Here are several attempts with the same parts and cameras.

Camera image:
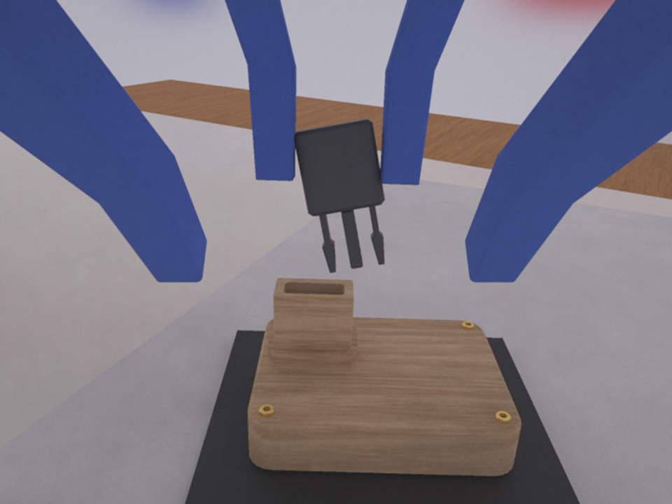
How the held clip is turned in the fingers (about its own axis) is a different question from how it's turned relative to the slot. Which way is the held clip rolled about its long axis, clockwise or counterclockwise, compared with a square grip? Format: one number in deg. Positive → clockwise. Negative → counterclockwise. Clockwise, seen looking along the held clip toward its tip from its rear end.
+1
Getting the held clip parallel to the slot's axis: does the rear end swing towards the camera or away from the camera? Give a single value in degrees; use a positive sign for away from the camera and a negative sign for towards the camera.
-10
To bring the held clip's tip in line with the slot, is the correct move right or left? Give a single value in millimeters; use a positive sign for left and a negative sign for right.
+12.2
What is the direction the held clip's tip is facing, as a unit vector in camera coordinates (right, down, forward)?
[0.18, 0.95, 0.24]

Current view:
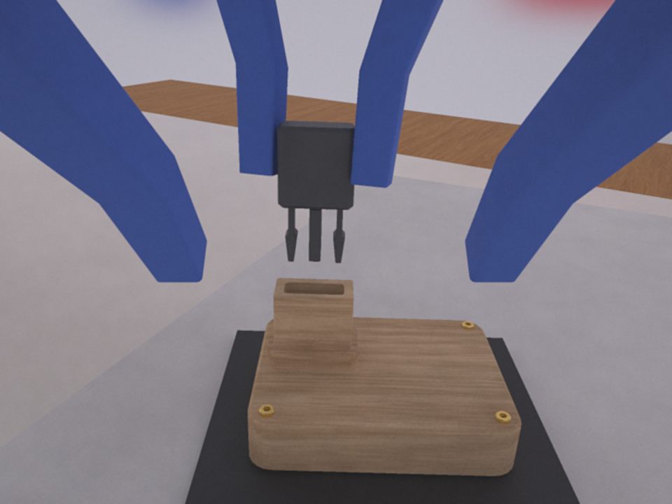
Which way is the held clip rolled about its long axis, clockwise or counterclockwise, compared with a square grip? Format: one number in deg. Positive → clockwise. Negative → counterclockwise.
-14
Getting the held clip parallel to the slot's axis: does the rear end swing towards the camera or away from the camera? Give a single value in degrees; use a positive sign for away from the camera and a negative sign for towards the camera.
0
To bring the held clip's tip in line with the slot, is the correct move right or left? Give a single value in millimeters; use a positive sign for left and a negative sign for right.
0.0
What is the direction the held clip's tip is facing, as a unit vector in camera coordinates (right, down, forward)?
[-0.03, 0.91, 0.41]

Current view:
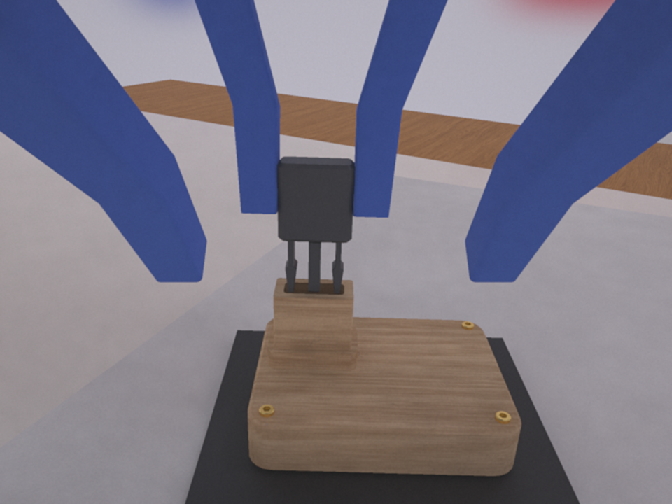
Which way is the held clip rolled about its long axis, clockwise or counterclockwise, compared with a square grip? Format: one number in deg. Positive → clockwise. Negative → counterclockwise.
0
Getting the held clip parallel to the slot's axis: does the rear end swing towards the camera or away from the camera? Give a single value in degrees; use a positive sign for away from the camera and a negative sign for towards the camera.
0
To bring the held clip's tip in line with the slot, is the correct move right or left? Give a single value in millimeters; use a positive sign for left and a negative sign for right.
0.0
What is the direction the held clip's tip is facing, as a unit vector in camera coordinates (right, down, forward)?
[-0.03, 0.91, 0.41]

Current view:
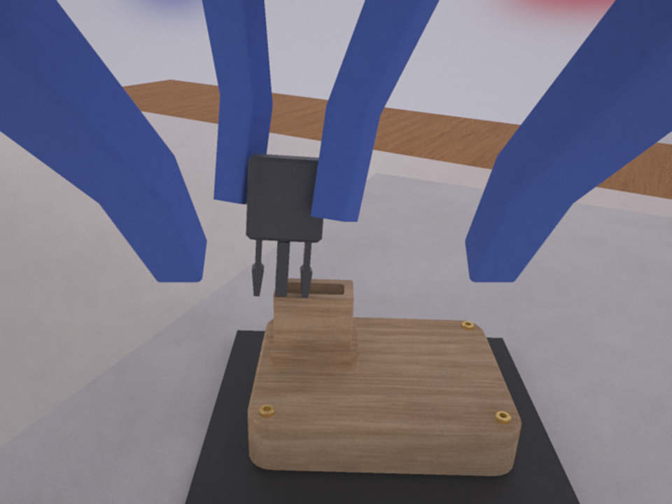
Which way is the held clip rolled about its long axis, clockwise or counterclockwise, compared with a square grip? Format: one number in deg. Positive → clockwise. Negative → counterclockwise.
-31
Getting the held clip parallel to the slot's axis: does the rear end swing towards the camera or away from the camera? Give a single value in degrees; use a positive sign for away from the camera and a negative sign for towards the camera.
-9
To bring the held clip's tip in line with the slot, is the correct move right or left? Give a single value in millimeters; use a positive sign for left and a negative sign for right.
-9.8
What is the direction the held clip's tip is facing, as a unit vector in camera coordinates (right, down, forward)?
[-0.08, 0.96, 0.26]

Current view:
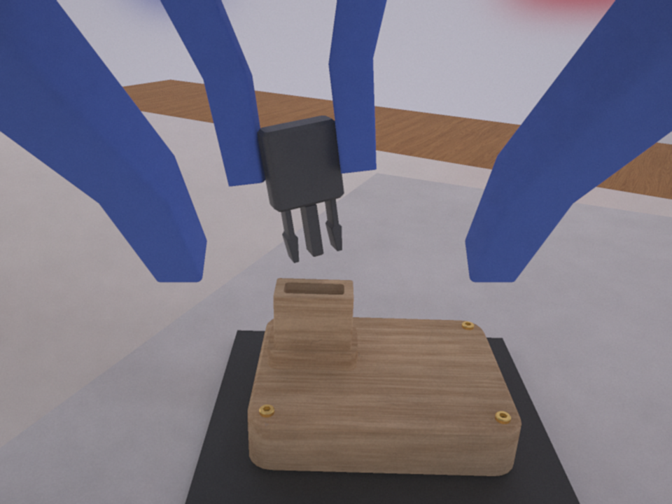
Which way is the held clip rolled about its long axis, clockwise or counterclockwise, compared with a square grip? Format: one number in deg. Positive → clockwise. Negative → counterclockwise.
-21
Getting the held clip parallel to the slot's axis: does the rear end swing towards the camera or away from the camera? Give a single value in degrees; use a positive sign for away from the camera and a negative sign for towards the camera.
+1
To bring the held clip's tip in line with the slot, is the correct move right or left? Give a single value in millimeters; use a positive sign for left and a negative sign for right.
+0.1
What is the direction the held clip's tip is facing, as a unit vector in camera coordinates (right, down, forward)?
[0.12, 0.90, 0.42]

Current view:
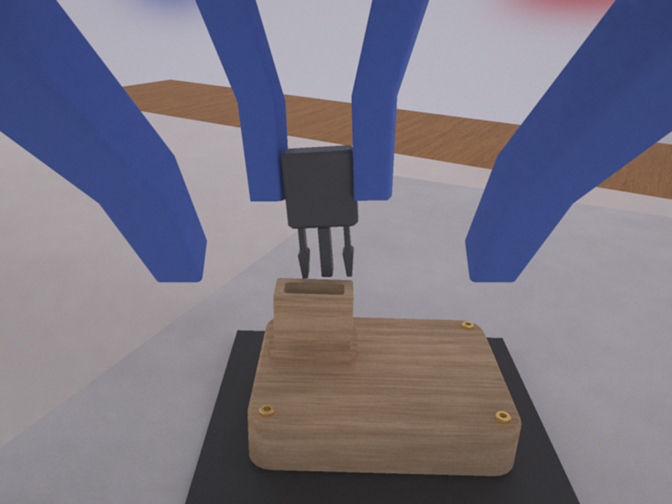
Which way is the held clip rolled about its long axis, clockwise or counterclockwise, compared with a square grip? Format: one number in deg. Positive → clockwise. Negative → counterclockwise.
-9
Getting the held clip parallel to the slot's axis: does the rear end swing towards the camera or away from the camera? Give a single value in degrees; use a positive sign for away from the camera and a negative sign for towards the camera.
-3
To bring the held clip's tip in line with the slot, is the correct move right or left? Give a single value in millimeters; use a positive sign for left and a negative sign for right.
+4.0
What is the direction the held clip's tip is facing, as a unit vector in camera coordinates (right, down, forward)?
[0.07, 0.93, 0.36]

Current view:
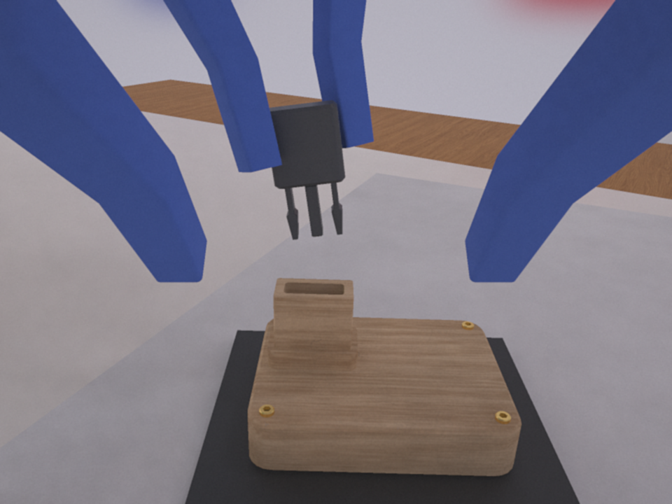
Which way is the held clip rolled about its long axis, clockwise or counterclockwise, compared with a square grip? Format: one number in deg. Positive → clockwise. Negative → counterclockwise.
+30
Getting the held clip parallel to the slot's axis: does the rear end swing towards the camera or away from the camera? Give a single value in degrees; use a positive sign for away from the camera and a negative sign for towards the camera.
-1
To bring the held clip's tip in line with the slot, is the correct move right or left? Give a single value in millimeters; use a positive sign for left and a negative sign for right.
+0.7
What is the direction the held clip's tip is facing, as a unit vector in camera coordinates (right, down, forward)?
[0.12, 0.91, 0.39]

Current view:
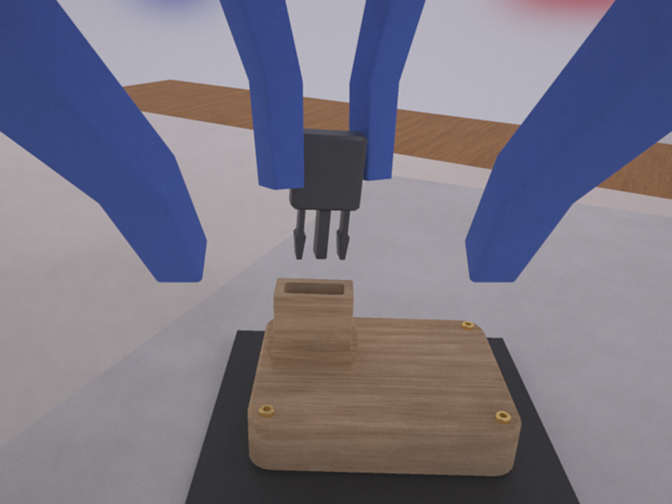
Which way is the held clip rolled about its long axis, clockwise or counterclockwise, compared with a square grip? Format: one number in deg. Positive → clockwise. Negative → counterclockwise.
+22
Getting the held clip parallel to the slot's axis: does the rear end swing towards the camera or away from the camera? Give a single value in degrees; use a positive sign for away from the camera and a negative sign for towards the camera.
-1
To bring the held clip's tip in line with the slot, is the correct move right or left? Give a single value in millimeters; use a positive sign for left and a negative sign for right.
+1.4
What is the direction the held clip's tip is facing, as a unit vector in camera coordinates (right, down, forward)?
[-0.09, 0.91, 0.39]
